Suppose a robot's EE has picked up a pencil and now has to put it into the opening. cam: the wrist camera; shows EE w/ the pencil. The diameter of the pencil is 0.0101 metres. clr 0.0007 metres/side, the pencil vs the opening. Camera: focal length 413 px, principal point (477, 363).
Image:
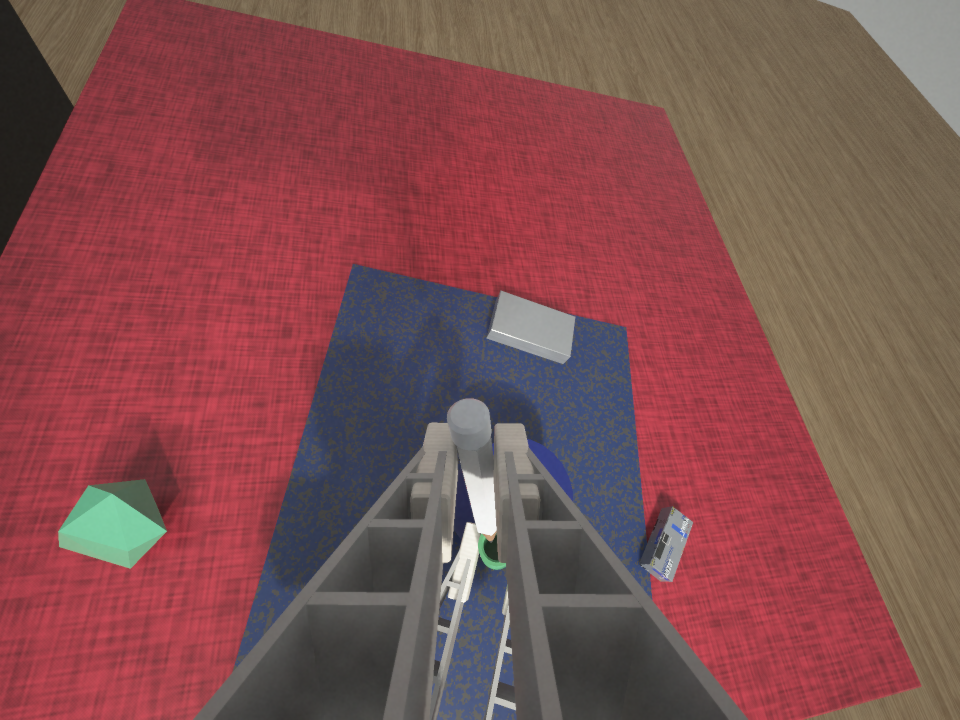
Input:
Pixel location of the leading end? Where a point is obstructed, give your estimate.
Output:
(491, 541)

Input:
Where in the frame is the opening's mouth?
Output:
(496, 545)

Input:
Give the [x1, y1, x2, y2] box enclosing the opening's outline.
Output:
[483, 531, 510, 560]

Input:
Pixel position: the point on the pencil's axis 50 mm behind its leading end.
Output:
(481, 489)

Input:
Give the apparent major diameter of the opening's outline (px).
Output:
29 px

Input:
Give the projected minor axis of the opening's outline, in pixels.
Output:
27 px

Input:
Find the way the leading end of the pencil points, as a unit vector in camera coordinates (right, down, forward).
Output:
[0.08, 0.65, 0.76]

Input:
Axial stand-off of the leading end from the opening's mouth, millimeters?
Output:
Unclear from nearly end-on: probably 10 to 30 mm. A look from the side would help.

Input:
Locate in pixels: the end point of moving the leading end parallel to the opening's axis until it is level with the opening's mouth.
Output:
(491, 545)

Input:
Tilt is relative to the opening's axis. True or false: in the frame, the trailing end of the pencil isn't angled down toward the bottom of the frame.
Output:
True

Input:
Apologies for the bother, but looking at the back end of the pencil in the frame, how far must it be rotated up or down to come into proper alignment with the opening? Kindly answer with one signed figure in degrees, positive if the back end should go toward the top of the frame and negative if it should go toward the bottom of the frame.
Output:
-11°

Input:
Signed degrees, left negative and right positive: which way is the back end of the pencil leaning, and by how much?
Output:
-3°

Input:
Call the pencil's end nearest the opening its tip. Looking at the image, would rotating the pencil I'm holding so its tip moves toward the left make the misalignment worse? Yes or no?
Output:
No

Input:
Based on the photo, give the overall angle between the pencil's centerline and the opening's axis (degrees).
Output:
11 degrees
